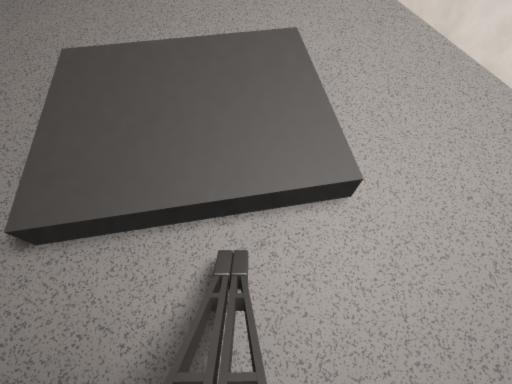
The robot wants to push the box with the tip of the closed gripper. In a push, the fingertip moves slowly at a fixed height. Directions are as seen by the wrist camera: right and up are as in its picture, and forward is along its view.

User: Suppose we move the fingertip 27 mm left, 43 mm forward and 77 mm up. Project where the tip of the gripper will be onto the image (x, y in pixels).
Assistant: [197, 122]

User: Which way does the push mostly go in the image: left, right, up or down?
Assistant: up

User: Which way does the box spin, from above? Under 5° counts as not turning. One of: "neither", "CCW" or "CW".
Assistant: neither
